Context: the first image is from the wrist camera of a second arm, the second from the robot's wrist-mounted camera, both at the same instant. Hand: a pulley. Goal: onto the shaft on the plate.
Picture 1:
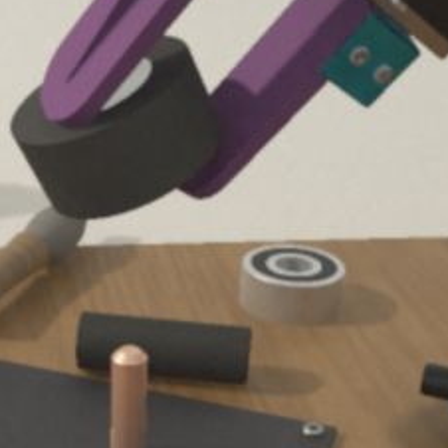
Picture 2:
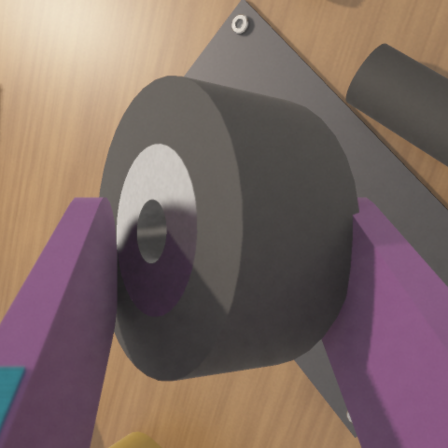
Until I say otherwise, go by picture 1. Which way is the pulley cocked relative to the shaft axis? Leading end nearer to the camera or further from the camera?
Further
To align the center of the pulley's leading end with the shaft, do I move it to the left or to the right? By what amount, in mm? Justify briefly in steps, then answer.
Leading end at (136, 164), shaft at (129, 350)
Gap along the axis ≈ 40.2 mm
Pushed straight on, it lands at (133, 322)
Its miss has a component of 3.0 px to the right
Scale that way ≈ 4.17 px/mm
Offset = 3.0 / 4.17 = 0.7 mm
=> 0.7 mm left
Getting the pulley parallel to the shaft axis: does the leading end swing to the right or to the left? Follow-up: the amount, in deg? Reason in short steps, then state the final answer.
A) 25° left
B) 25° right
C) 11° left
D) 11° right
Leading end at (136, 164)
10 mm back along its center line: (118, 127)
If it were straight, that would be at (137, 121)
The difference has a component of 19.5 px to the left
At about 4.5 px/mm, that's 19.5 / 4.5 = 4.3 mm
Its rear end leans asin(4.3 / 10) = 25° that way, so its leading end points to the right
=> A
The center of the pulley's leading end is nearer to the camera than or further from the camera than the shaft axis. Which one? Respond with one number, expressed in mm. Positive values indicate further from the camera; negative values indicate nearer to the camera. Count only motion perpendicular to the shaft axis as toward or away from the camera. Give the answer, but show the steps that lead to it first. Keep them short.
Picture 1: leading end at (136, 164), shaft at (129, 350)
Picture 2: leading end at (256, 234), shaft at (294, 273)
Let g be the gap along the axis, d the offset away from picture 1's camera, and s the offset to the right in picture 1
s ≈ 0.7 mm
In picture 1 it looks 42.5 mm out along the axis: 0.89 g + 0.46 d = 42.5
In picture 2 it looks 3.1 mm out along the axis: 0.36 g - 0.74 d - 0.56 s = 3.1
Solving: g = 40.1 mm, d = 14.8 mm
=> 14.8
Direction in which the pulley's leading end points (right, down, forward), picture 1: [0.35, 0.70, 0.63]
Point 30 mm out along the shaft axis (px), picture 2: (242, 295)
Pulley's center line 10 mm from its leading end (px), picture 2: (207, 233)
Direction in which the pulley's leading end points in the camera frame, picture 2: [0.85, -0.01, 0.53]
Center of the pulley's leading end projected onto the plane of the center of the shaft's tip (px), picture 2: (325, 221)
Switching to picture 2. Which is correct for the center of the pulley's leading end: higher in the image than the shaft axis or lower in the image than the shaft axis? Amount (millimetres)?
9.7 mm higher
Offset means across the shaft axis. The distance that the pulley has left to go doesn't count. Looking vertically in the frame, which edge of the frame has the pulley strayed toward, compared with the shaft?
The top edge
